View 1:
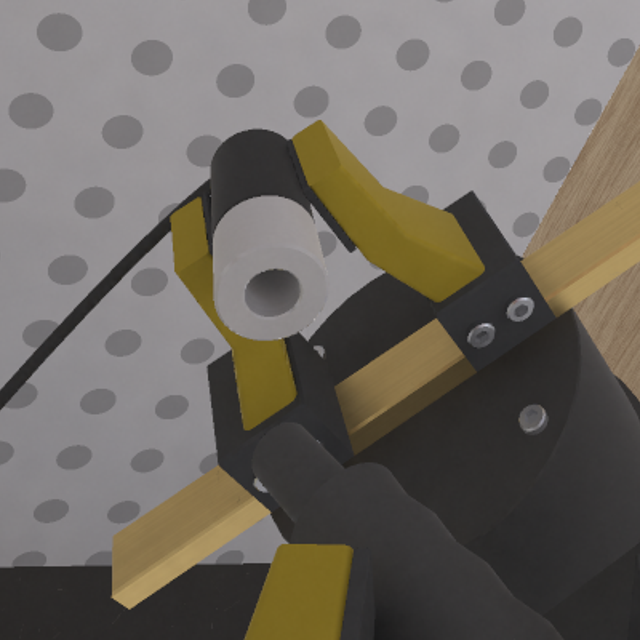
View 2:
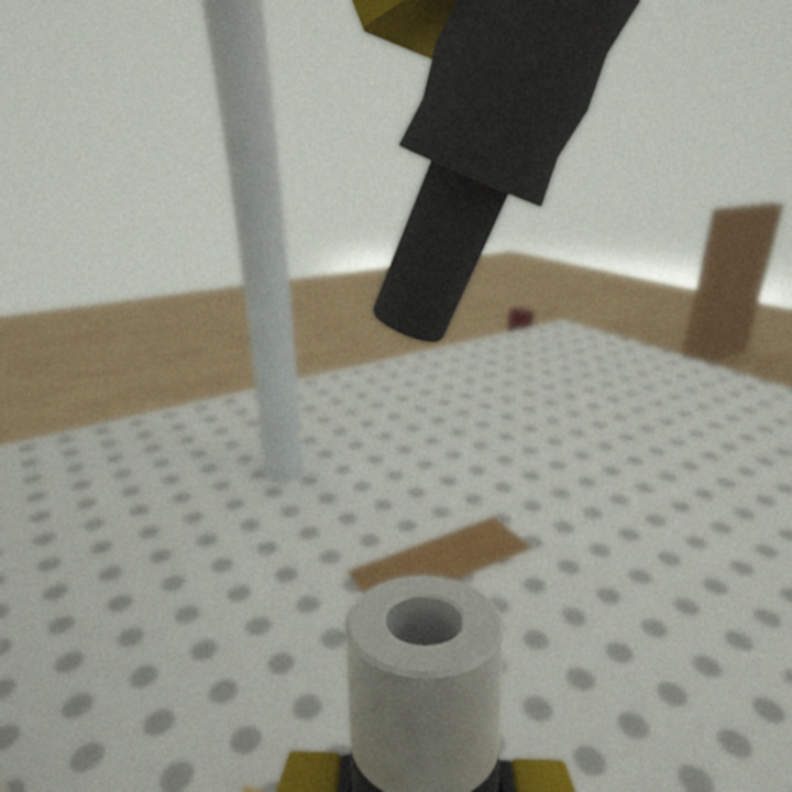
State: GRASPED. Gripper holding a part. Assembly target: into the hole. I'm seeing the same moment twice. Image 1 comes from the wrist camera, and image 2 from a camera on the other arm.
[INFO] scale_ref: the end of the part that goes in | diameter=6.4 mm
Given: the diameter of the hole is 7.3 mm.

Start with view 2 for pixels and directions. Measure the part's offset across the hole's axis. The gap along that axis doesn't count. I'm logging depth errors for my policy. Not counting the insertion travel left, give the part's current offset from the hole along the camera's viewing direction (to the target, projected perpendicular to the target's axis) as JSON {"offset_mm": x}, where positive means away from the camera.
{"offset_mm": 0.7}

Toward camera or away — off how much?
0.7 mm away from the camera.

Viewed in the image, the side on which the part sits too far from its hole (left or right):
Left

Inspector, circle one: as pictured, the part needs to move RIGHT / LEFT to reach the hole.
Right

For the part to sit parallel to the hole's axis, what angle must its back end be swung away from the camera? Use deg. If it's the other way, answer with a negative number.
+8

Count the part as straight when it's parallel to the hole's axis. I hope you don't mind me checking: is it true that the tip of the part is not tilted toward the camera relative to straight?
Yes

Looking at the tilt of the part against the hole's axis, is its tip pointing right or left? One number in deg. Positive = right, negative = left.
-23

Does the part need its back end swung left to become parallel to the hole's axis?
Yes
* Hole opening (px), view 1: (272, 294)
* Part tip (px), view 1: (279, 450)
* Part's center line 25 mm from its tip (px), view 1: (429, 615)
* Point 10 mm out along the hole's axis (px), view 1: (279, 341)
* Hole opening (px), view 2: (423, 617)
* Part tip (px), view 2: (407, 325)
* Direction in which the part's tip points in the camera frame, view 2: [-0.37, 0.85, 0.39]
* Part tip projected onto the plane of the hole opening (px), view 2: (410, 612)
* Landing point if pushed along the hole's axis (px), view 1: (261, 296)
